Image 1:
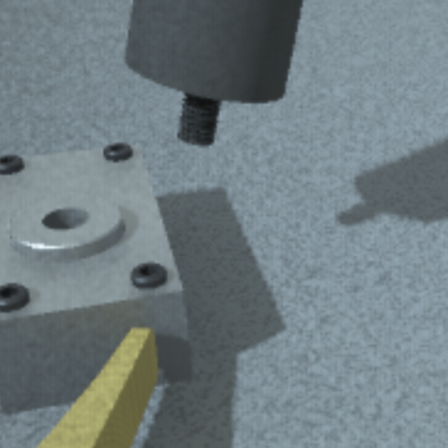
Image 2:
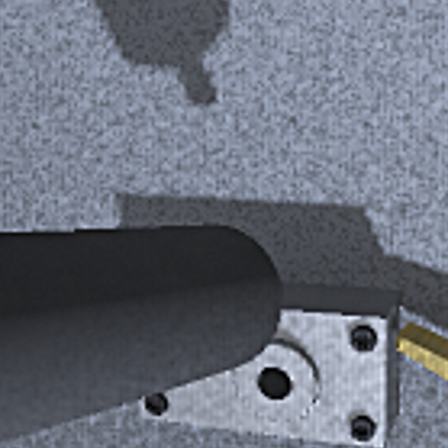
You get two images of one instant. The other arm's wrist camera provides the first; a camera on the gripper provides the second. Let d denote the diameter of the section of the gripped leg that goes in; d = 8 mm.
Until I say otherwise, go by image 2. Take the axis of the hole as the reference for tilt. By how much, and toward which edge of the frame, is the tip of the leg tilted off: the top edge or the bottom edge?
15° toward the bottom edge
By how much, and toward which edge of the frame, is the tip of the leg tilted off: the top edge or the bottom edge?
15° toward the bottom edge
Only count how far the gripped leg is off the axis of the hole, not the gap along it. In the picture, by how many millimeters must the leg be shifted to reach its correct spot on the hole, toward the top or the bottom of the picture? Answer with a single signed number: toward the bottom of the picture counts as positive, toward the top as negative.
+28.0 mm
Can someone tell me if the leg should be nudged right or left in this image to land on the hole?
It should be nudged right.
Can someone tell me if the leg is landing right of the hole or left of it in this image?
It's landing left of it.
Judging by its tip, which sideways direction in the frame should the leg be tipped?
Left
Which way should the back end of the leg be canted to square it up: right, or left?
It should be canted right.
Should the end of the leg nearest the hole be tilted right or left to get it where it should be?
left
